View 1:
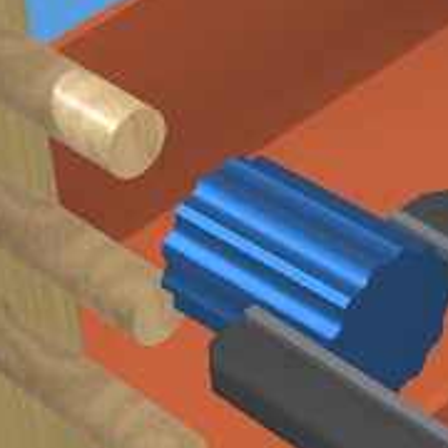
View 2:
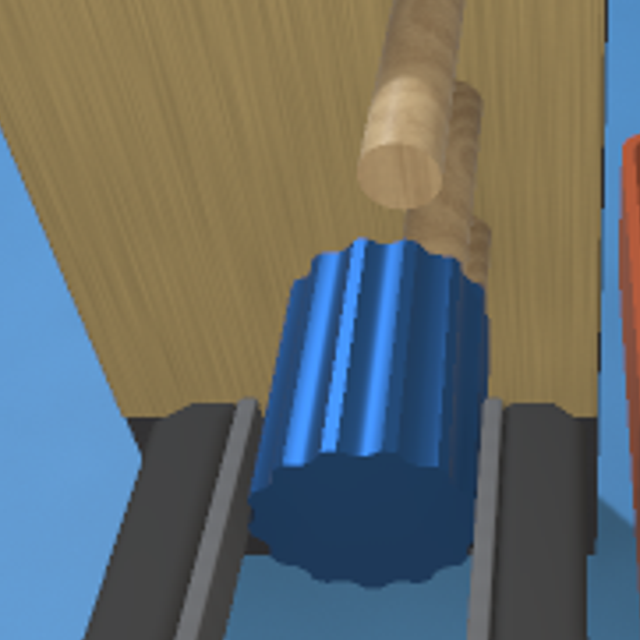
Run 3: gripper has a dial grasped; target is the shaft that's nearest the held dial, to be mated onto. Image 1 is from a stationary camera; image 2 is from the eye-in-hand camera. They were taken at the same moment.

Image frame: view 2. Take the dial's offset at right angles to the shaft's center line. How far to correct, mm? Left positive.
1.0 mm

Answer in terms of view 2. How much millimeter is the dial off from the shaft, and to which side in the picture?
1.0 mm to the right

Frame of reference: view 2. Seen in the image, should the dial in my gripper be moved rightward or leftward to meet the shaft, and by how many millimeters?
Leftward, 1.0 mm

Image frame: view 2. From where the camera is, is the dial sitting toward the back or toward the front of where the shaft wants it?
back

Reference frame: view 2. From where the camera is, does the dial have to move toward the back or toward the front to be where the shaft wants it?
front

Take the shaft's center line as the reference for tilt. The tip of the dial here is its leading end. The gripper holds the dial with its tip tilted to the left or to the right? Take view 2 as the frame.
The tip is tilted to the left.

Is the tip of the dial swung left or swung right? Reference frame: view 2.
It's swung left.
